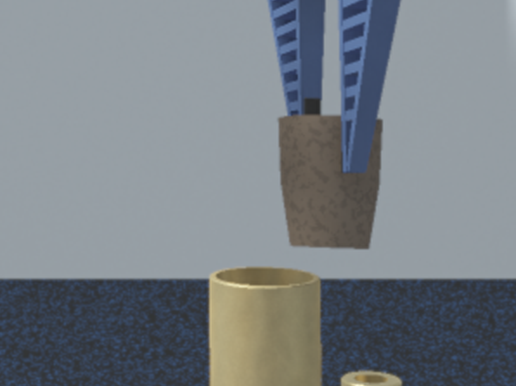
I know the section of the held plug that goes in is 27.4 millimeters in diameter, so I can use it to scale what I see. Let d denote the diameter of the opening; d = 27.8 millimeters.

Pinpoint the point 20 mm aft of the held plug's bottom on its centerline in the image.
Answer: (329, 175)
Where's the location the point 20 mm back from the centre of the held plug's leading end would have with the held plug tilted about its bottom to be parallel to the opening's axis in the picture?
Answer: (328, 175)
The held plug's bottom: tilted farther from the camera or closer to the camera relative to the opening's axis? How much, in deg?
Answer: 9 degrees closer
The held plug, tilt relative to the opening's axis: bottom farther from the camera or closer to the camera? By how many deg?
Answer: 9 degrees closer
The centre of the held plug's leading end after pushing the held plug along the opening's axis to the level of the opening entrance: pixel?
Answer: (329, 281)
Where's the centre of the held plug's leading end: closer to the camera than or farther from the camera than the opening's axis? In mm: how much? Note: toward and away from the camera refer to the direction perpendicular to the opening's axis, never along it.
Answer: Hard to tell from this view: probably between 8.0 mm closer and 4.0 mm farther. A closer look or another angle would help.
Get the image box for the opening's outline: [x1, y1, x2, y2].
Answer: [215, 267, 313, 285]
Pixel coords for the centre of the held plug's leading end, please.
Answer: (329, 247)
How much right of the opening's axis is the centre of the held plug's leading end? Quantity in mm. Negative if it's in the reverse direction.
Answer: 18.1
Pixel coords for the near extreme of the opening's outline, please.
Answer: (263, 285)
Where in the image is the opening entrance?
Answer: (264, 276)
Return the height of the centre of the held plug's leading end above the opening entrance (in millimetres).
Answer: 9.4
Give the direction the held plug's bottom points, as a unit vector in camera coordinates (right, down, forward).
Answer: [-0.04, 0.99, -0.15]
